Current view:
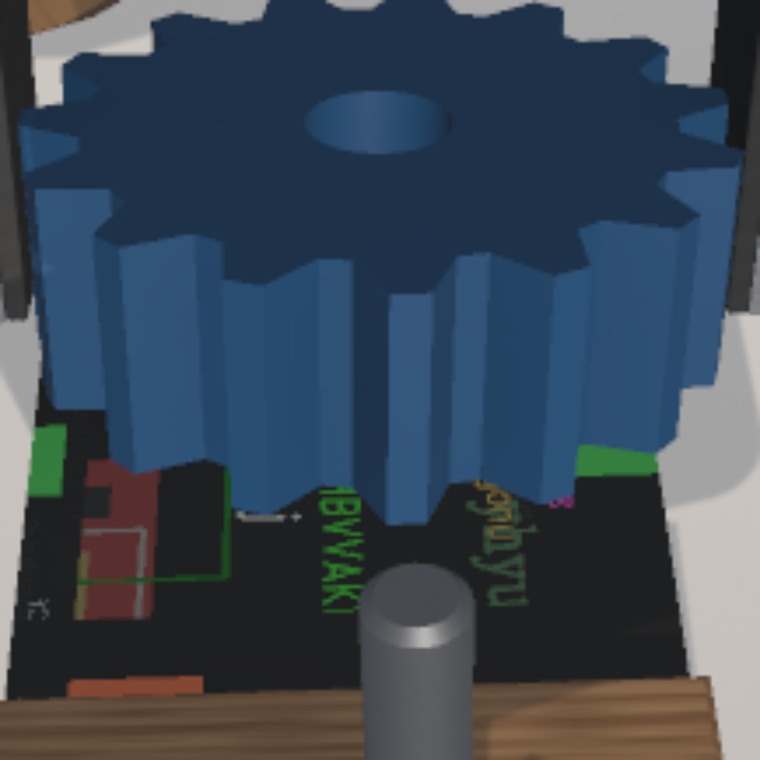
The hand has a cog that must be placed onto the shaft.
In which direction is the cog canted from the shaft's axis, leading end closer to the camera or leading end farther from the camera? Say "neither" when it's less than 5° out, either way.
Closer
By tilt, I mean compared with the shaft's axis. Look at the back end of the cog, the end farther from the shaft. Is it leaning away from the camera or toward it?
Away
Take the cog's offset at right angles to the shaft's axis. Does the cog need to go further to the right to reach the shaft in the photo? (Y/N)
Y
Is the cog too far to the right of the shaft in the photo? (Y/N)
N
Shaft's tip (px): (416, 595)
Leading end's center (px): (377, 335)
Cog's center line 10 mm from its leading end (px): (378, 160)
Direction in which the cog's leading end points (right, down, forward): [0.00, 0.78, 0.63]
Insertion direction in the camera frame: [0.04, 0.64, 0.77]
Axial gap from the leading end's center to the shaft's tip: 20 mm
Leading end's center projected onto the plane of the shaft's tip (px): (385, 595)
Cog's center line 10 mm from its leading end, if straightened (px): (372, 181)
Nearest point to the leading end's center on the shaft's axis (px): (412, 334)
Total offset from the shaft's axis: 2 mm
